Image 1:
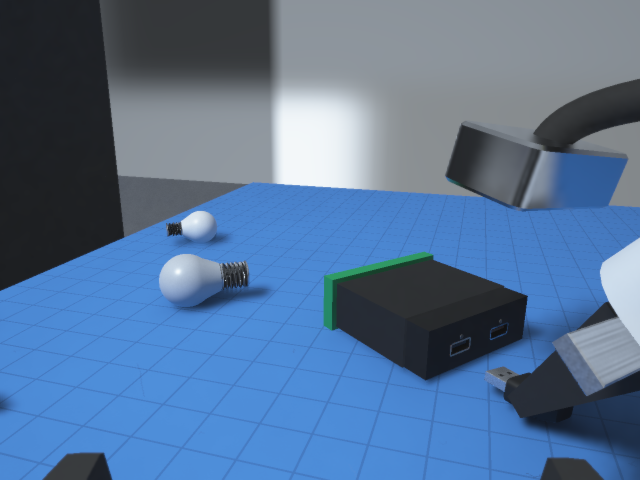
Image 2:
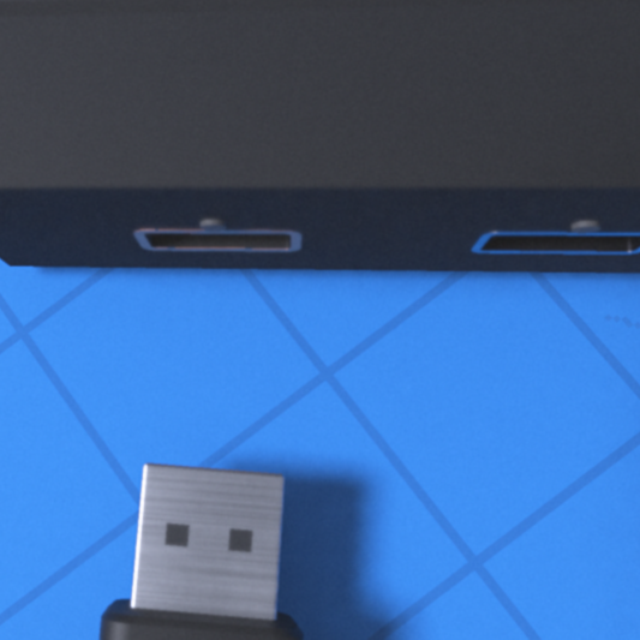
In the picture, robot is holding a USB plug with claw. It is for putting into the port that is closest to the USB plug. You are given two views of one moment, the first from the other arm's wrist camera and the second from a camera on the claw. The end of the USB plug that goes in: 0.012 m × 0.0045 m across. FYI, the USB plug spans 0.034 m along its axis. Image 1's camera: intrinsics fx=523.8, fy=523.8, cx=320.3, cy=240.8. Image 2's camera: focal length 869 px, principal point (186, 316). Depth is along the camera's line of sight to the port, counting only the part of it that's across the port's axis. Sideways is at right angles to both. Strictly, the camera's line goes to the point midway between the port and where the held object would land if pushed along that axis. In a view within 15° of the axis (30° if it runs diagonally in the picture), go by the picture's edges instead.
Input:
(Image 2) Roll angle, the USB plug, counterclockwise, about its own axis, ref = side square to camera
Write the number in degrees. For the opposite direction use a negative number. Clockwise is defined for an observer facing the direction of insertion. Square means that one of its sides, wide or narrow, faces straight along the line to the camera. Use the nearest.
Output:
-1
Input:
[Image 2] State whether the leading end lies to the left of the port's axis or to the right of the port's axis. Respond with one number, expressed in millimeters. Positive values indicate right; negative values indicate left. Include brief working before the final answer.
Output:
Leading end at (213, 468), port at (218, 240)
Gap along the axis ≈ 19.3 mm
Pushed straight in, it lands at (220, 253)
Its miss has a component of 2.7 px right
Scale that way ≈ 11.32 px/mm
Offset = 2.7 / 11.32 = 0.2 mm
Final answer: +0.2
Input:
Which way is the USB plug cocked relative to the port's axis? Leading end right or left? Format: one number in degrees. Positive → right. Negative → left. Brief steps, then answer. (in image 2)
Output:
Leading end at (213, 468)
10 mm back along its center line: (204, 587)
If it were straight, that would be at (209, 588)
The difference has a component of 5.2 px left
At about 11.81 px/mm, that's 5.2 / 11.81 = 0.4 mm
Its back end leans asin(0.4 / 10) = 2° that way, so its leading end points right
Final answer: +2
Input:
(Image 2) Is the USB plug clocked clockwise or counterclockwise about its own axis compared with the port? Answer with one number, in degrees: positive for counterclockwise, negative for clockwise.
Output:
-6
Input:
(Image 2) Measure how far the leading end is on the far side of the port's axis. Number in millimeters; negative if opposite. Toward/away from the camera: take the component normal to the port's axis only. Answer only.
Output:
+4.2
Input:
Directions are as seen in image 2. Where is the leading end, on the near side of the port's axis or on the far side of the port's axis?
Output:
Far side
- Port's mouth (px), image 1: (460, 346)
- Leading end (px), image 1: (493, 373)
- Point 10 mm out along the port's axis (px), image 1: (477, 355)
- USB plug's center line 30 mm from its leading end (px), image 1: (555, 407)
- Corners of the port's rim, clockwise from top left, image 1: (451, 345), (469, 338), (468, 347), (450, 355)
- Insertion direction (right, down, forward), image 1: [-0.57, -0.24, 0.78]
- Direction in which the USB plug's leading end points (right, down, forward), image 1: [-0.54, -0.24, 0.81]
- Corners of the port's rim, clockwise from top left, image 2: (142, 232), (291, 233), (290, 248), (151, 247)
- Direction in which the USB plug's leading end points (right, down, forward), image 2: [0.08, -0.98, 0.18]
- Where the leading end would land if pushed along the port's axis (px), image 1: (459, 354)
